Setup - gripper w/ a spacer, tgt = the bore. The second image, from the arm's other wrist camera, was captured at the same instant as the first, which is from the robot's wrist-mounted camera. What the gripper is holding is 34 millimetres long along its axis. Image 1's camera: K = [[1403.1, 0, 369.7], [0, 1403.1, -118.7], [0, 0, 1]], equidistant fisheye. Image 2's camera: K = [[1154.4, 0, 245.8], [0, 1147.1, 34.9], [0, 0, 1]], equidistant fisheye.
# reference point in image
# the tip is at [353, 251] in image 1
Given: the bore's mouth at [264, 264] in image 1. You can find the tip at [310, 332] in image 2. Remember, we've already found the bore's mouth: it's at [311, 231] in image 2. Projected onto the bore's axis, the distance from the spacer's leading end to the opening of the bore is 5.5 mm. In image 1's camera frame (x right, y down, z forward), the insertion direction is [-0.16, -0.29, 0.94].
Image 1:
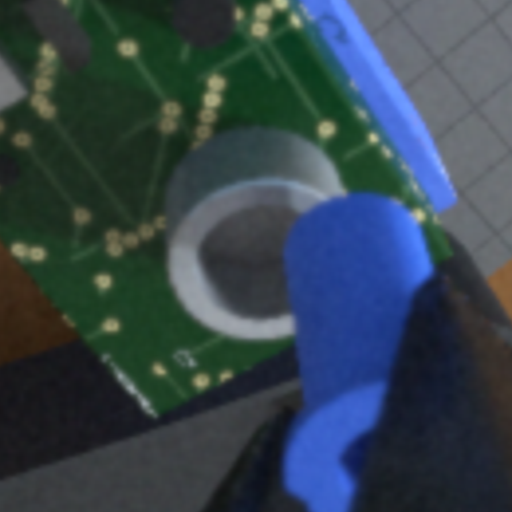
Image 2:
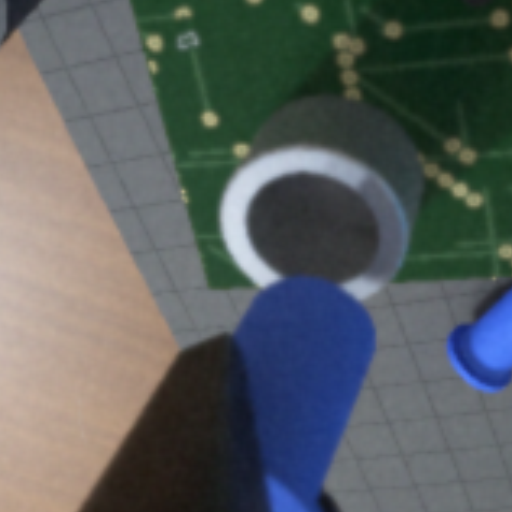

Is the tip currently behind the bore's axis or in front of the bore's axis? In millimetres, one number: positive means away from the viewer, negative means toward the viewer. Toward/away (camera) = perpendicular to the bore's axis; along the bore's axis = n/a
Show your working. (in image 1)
Image 1: tip at [353, 251], bore at [264, 264]
Image 2: tip at [310, 332], bore at [311, 231]
Let g be the gap along the axis, d the offset away from image 1's camera, and s the offset to the right in image 1
s ≈ 10.0 mm
In image 1 it looks 0.3 mm out along the axis: 0.55 g + 0.84 d - 0.05 s = 0.3
In image 2 it looks 4.4 mm across the axis (right is positive): -0.98 d + 0.19 s = 4.4
Solving: g = 5.4 mm, d = -2.6 mm
Answer: -2.6

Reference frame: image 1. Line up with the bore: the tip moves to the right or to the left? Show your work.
Tip at [353, 251], bore at [264, 264]
Gap along the axis ≈ 5.5 mm
Pushed straight in, it lands at [346, 225]
Its miss has a component of 88.7 px to the right
Scale that way ≈ 8.9 px/mm
Offset = 88.7 / 8.9 = 10.0 mm
Answer: left

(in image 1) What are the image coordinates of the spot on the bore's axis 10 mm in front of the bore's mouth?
[273, 313]

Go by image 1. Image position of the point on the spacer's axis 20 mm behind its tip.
[378, 367]

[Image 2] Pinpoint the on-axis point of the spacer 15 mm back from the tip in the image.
[272, 411]

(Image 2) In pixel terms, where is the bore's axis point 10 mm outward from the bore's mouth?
[290, 280]

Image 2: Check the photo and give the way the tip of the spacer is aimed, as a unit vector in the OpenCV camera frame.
[0.31, -0.34, 0.89]

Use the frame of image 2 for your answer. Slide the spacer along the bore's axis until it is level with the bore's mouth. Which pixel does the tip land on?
[321, 305]

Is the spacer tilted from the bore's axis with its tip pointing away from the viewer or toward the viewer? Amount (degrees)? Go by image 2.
away, 2°

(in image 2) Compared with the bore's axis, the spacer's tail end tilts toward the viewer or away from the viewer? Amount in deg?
toward, 2°
